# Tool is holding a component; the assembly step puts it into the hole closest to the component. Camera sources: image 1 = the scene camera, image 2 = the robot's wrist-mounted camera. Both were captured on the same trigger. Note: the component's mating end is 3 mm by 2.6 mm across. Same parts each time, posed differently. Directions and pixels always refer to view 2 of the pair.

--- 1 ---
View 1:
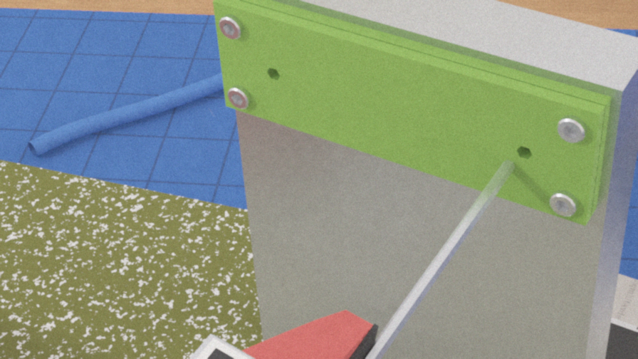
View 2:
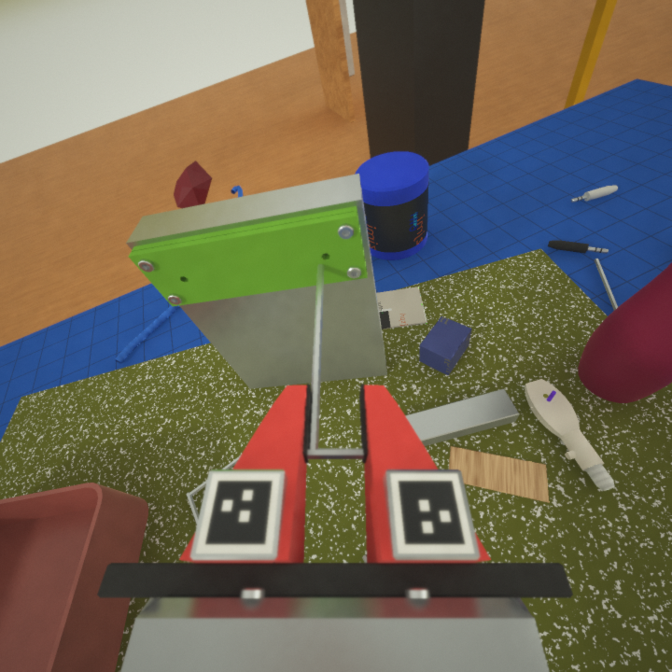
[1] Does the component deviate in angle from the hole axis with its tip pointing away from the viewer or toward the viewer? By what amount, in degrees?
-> 0°
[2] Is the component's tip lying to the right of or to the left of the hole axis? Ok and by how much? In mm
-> Left, 2 mm
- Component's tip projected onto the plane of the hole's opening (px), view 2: [320, 265]

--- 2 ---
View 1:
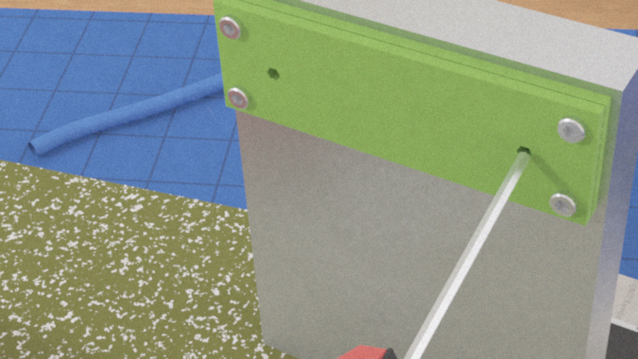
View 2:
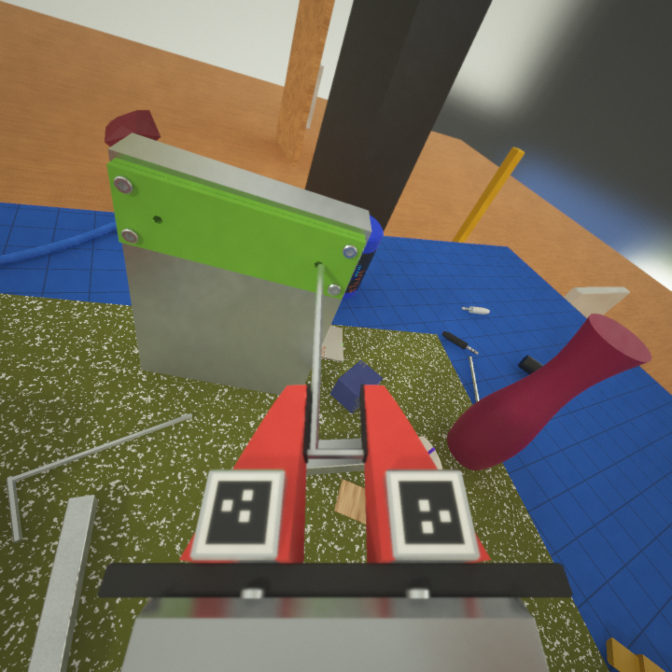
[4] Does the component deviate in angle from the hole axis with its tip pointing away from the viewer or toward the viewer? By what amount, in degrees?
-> Toward, 7°
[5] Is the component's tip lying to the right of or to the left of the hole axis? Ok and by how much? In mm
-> Right, 1 mm
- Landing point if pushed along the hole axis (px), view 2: [321, 263]

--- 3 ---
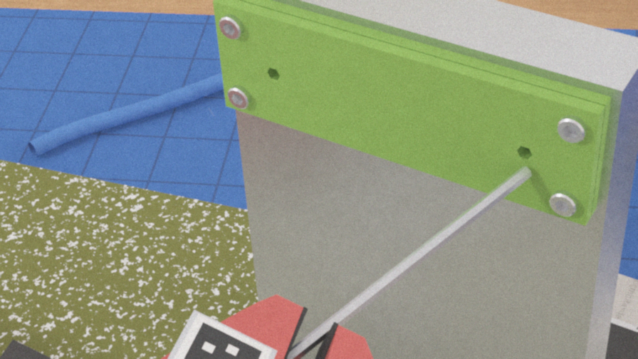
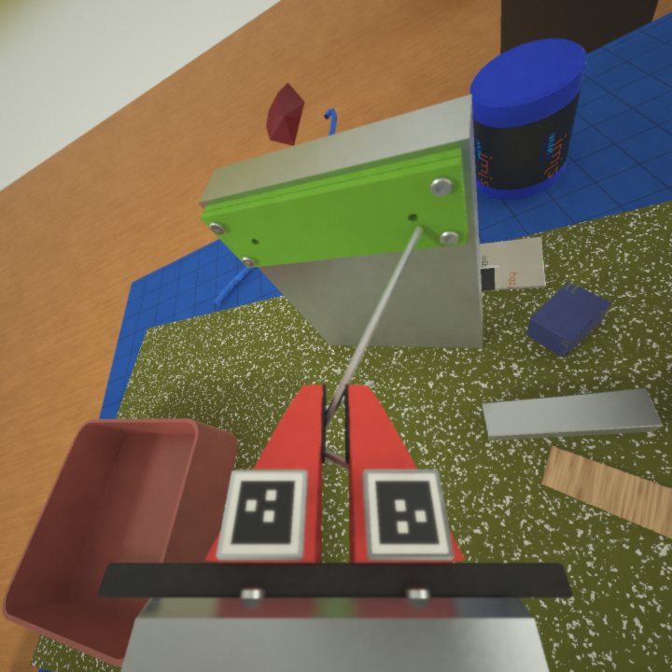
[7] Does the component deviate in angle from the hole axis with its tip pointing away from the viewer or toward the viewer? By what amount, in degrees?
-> Toward, 16°
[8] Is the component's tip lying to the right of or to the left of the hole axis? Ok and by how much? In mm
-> Right, 3 mm
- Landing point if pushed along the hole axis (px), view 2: [419, 226]

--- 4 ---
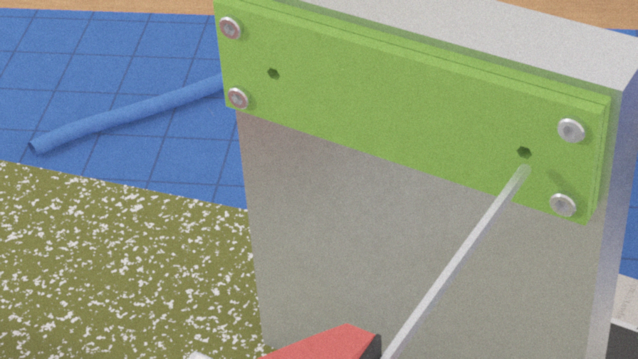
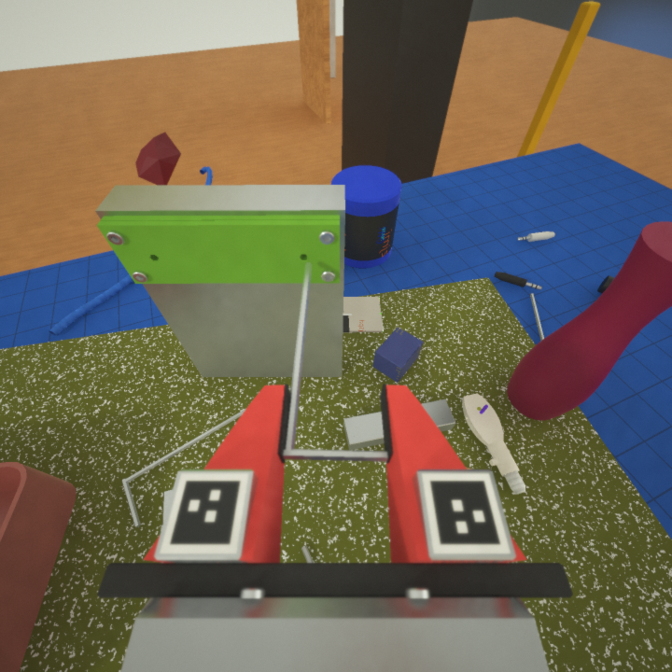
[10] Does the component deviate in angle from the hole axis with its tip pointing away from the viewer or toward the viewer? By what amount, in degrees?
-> Toward, 1°
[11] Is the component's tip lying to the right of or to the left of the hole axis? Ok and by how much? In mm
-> Right, 2 mm
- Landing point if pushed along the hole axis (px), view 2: [309, 257]

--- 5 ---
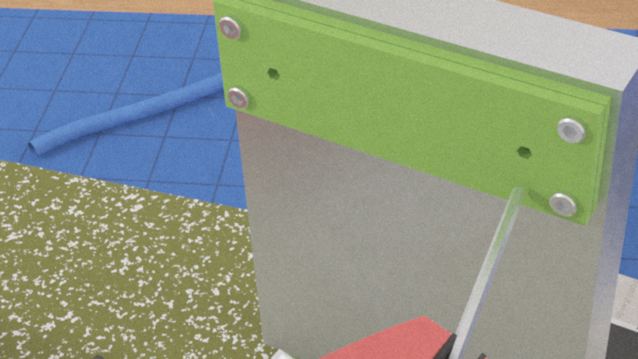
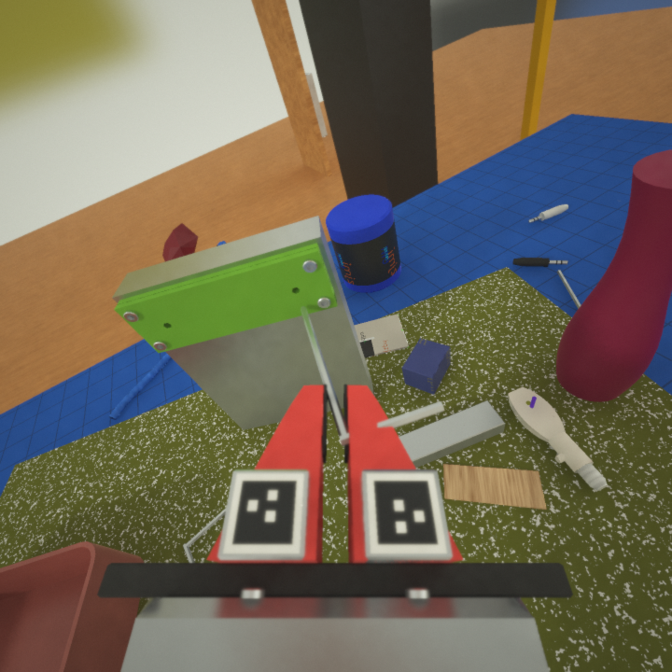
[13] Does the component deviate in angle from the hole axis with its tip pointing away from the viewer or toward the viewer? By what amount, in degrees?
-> Away, 14°
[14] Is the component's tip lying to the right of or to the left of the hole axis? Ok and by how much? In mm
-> Right, 3 mm
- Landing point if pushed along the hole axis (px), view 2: [303, 305]
